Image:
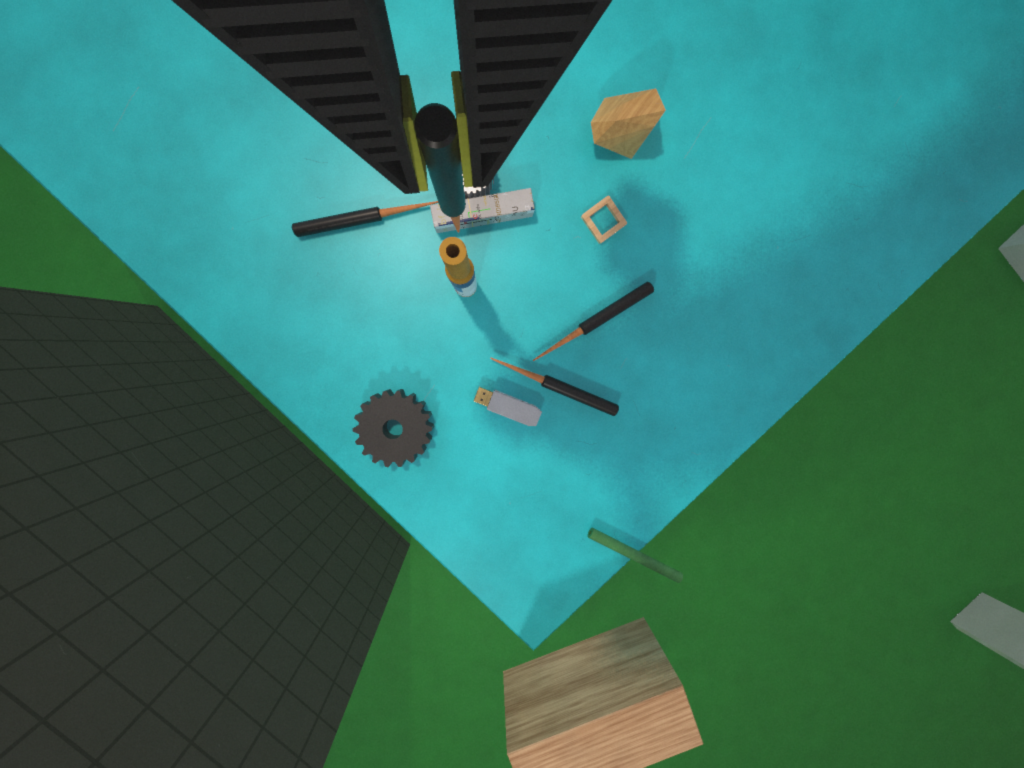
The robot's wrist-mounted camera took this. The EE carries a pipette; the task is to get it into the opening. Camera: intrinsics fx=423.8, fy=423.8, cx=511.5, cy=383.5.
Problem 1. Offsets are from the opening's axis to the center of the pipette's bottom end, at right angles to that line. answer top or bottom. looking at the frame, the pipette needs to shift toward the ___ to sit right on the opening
bottom
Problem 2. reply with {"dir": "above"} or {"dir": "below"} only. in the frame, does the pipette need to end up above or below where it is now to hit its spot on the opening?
{"dir": "below"}
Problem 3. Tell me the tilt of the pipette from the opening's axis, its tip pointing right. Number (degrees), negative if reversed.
-1
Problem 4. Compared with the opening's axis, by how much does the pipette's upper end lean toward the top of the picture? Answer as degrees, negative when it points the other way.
-2
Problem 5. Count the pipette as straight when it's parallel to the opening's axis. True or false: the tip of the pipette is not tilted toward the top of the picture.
False
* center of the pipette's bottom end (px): (458, 231)
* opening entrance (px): (452, 250)
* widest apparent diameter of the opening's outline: 14 px
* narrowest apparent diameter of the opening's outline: 14 px
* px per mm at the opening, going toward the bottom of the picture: 2.1
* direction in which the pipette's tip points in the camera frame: [-0.08, -0.13, 0.99]
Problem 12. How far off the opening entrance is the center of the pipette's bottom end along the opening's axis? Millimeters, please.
Hard to tell from nearly end-on: roughly 0 to 4 mm. A look from the side would help.
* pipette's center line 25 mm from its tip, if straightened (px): (454, 215)
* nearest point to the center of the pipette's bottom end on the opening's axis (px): (452, 250)
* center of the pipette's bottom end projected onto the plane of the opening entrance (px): (458, 231)
